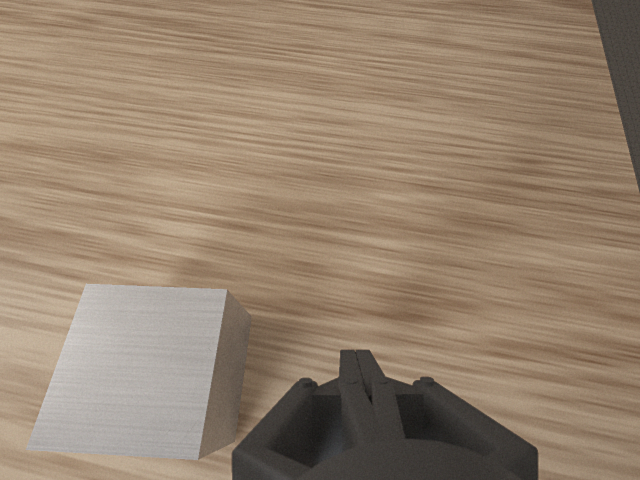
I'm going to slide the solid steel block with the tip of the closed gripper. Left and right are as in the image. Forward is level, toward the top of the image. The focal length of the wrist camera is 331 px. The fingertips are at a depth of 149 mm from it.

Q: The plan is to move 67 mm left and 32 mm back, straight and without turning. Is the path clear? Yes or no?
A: No

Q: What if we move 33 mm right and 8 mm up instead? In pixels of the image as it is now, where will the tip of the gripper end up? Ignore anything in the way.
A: [435, 375]

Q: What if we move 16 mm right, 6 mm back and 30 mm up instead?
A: [406, 389]

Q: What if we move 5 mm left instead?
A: [345, 375]

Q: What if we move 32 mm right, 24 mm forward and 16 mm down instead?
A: [411, 327]
